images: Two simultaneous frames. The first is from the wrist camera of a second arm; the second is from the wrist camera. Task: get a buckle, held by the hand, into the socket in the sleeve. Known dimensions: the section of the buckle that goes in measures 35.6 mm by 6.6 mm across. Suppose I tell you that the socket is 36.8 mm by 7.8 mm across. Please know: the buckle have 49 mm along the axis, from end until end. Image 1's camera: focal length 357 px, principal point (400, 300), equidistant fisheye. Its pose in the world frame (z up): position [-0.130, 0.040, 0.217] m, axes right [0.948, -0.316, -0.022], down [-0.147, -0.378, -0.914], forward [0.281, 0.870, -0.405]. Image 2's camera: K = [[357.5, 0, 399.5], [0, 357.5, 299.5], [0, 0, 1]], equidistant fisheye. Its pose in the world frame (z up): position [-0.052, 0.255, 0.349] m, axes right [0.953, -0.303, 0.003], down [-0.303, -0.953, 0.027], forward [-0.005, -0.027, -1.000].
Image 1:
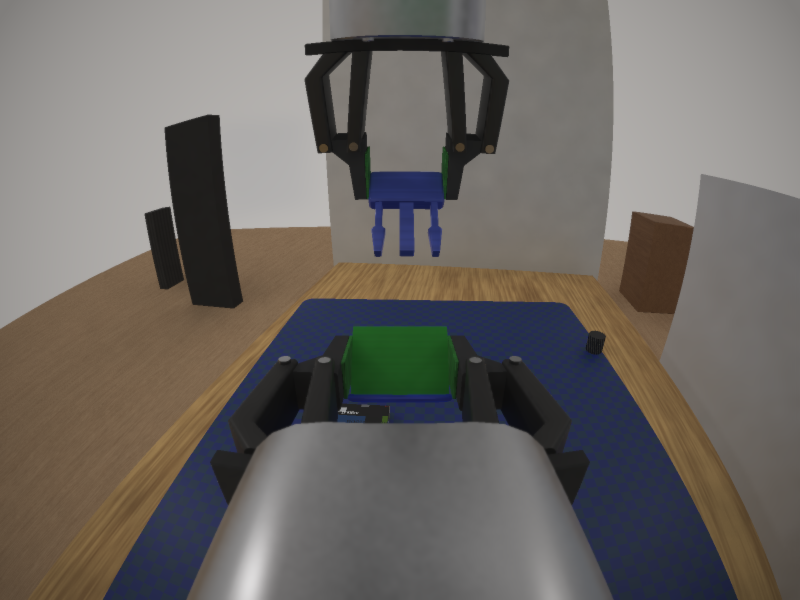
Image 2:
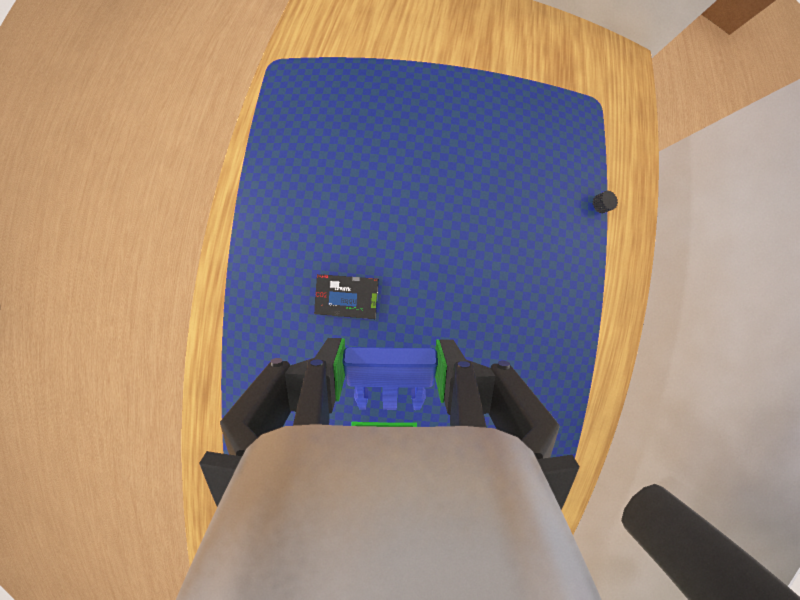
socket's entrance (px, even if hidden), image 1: (400, 329)
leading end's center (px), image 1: (406, 253)
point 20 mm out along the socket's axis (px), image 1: (400, 287)
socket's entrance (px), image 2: (384, 430)
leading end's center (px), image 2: (389, 404)
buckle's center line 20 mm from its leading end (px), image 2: (390, 387)
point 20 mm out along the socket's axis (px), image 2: (383, 419)
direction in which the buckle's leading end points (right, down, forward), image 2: [-0.03, 0.66, 0.75]
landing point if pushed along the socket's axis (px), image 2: (389, 429)
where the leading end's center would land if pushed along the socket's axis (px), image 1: (407, 330)
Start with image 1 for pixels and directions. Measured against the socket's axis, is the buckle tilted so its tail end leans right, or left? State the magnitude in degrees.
0°
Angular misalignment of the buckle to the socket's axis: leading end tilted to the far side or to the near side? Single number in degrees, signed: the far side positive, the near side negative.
0
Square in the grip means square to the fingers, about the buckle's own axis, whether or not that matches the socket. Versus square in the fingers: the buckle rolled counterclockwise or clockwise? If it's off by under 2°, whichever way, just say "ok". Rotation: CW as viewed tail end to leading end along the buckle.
ok
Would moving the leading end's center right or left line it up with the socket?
left
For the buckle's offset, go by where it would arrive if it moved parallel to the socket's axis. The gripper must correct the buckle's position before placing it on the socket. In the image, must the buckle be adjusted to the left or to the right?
To the left
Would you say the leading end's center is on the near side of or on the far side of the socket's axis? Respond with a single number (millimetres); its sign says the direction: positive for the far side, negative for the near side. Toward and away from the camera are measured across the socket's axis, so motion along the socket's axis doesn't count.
1.2
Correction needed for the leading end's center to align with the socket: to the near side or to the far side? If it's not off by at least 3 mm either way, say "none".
none
